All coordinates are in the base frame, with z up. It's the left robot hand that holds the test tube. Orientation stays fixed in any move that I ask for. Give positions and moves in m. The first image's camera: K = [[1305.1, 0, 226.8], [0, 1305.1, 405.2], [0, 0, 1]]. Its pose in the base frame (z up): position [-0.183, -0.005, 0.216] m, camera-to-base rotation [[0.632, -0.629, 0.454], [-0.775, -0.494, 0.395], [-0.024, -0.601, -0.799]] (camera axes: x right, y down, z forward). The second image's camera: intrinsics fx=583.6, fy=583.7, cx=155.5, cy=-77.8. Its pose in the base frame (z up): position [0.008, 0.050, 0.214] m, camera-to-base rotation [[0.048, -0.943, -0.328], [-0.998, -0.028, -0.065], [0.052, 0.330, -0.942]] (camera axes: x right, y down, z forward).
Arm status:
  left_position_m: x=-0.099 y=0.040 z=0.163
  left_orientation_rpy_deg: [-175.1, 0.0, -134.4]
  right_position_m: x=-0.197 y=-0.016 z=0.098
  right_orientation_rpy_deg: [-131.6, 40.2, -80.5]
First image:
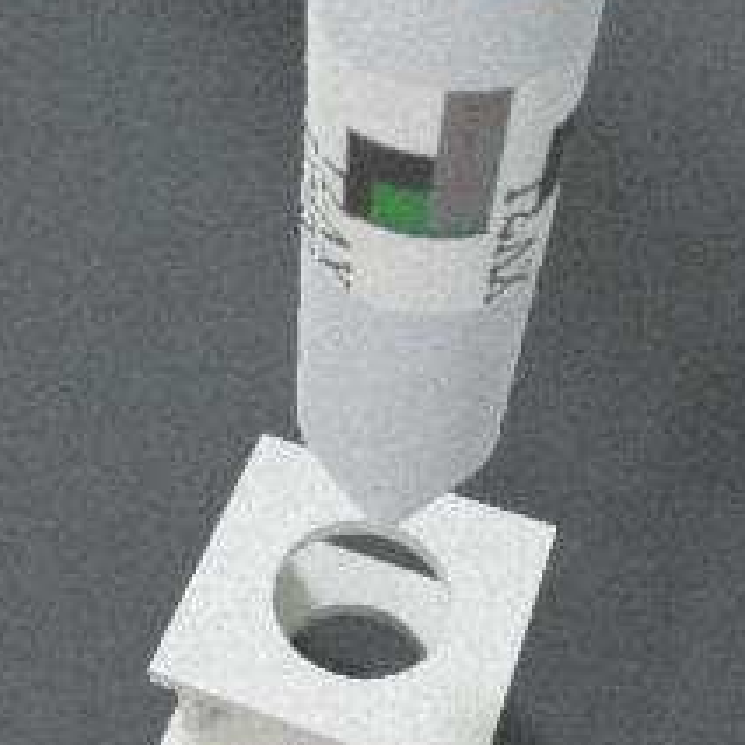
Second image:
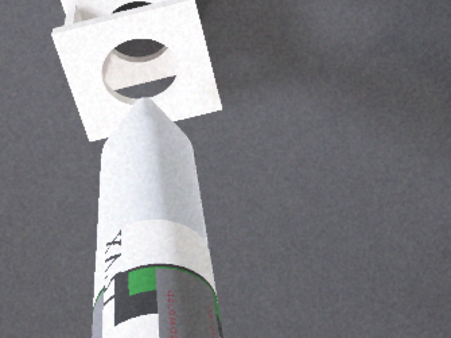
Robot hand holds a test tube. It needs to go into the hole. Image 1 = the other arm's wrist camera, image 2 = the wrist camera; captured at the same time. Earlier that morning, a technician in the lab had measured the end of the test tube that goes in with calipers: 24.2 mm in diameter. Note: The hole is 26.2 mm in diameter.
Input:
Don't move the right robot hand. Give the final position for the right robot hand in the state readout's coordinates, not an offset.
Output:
x=-0.197 y=-0.016 z=0.098
